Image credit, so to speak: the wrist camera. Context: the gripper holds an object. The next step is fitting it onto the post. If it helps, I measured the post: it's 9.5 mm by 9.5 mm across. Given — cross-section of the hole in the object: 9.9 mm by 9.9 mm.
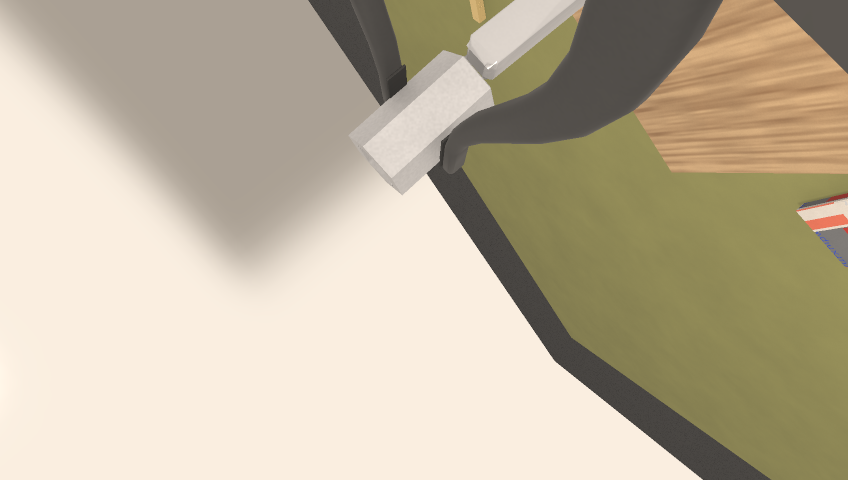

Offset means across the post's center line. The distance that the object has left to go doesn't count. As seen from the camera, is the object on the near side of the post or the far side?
far
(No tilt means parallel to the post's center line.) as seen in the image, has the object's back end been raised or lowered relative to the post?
it's been lowered.
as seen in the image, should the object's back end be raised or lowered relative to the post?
it should be raised.
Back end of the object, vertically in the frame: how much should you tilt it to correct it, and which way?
3°, up
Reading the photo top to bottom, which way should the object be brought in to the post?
Toward the top
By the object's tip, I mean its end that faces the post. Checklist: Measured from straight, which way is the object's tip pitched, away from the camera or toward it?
The tip is pitched 3° toward the camera.
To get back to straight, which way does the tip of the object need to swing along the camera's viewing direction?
Away from the camera
